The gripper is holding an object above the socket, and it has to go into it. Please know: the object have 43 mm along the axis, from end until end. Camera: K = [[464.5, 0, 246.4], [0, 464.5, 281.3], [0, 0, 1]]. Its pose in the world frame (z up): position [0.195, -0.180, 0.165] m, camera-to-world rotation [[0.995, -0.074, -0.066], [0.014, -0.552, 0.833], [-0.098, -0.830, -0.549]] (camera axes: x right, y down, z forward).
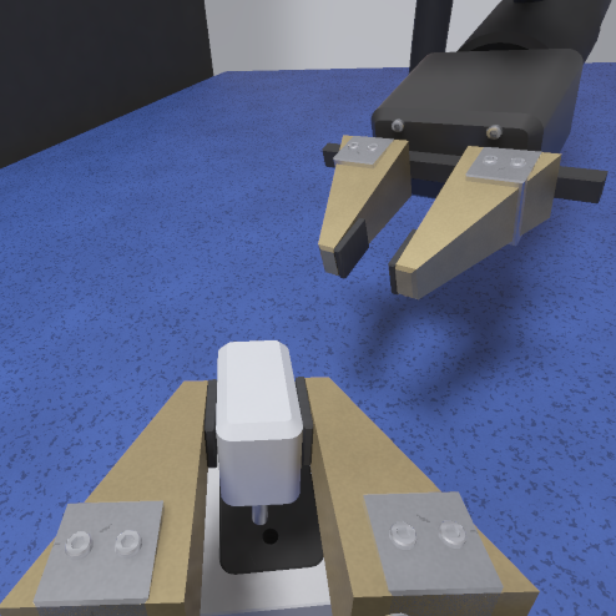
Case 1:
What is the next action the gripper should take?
Swing the object's upper end 5° left and 4° to the near side, pivoting on its bottom. Move the object 2 mm right and 2 mm to the far side. Then guide it straight in.
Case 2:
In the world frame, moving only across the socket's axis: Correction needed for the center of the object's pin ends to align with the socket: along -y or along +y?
+y
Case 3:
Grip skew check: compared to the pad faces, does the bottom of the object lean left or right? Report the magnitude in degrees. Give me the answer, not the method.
0°
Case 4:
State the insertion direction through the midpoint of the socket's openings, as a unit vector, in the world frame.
[0.00, 0.00, -1.00]
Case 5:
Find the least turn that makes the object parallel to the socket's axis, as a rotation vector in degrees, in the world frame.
[5, -4, 0]
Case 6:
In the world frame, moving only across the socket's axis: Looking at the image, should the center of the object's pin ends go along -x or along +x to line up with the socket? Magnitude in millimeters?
2 mm +x
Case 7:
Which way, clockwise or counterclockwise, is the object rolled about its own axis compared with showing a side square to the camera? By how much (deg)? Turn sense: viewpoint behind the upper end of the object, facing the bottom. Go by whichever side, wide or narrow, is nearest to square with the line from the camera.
2° counterclockwise
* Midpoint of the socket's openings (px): (267, 506)
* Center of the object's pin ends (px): (257, 489)
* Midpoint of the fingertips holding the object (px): (256, 396)
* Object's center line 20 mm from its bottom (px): (257, 441)
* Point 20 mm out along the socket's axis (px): (262, 467)
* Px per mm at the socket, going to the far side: 3.0
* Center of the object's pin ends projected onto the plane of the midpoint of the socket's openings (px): (261, 513)
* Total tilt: 6°
